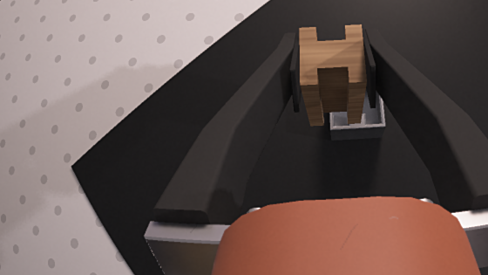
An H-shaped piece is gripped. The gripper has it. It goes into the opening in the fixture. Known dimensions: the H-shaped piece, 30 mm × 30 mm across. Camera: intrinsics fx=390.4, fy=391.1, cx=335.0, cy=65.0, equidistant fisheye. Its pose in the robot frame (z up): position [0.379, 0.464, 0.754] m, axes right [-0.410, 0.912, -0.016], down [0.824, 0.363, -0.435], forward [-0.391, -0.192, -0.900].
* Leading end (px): (334, 101)
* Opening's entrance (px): (356, 102)
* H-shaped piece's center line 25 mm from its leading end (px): (333, 85)
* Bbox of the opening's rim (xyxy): [331, 79, 381, 125]
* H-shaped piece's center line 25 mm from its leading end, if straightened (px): (333, 85)
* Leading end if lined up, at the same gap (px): (357, 84)
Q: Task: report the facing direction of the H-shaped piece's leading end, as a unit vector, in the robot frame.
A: [0.00, 0.00, -1.00]
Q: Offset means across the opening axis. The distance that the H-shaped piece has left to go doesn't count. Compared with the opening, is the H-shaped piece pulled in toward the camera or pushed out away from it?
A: Pulled in
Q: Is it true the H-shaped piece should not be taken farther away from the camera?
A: No
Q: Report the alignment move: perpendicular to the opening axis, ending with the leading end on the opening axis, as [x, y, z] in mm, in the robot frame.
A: [-16.1, 8.8, 0.0]
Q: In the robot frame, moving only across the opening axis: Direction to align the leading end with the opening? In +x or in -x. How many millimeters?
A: 16 mm -x
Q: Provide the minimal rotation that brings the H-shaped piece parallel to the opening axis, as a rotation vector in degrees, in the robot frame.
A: [0, 0, 0]
